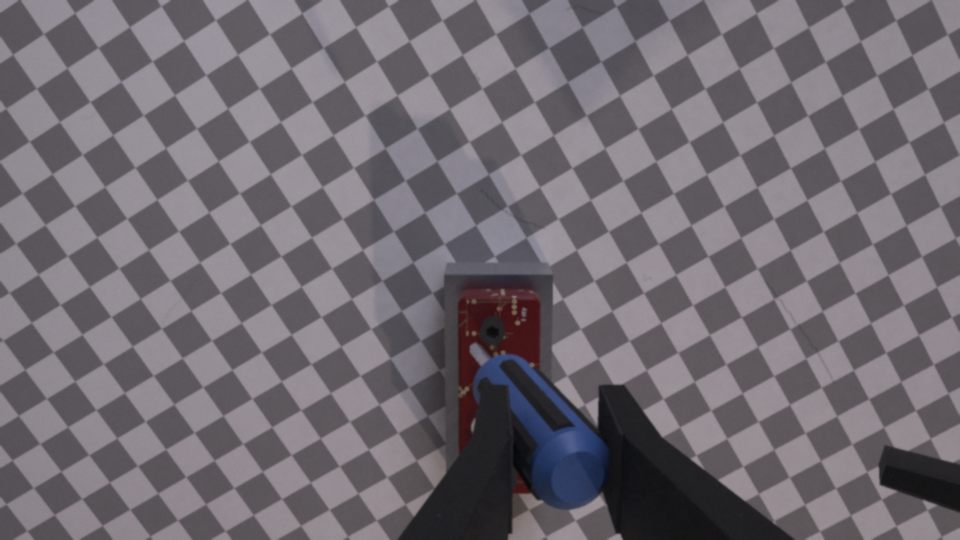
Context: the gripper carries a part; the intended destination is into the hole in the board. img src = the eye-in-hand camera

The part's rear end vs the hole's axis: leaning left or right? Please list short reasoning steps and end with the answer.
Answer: Tip at (475, 348)
50 mm back along its center line: (522, 408)
If it were straight, that would be at (473, 411)
The difference has a component of 49.2 px right
At about 4.16 px/mm, that's 49.2 / 4.16 = 11.8 mm
Its rear end leans asin(11.8 / 50) = 14° that way, so its tip points left
=> right

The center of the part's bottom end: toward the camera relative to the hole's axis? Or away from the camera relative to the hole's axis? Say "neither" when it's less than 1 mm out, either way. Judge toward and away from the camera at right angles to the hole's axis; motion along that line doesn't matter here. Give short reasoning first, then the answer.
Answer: Tip at (475, 348), hole at (492, 332)
Gap along the axis ≈ 9.1 mm
Pushed straight in, it lands at (475, 339)
Its miss has a component of 6.7 px away from the camera
Scale that way ≈ 3.08 px/mm
Offset = 6.7 / 3.08 = 2.2 mm
=> away

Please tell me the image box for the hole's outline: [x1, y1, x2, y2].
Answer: [486, 326, 498, 338]

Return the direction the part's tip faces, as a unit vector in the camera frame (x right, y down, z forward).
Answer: [-0.24, -0.19, 0.95]

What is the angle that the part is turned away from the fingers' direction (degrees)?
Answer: 14°
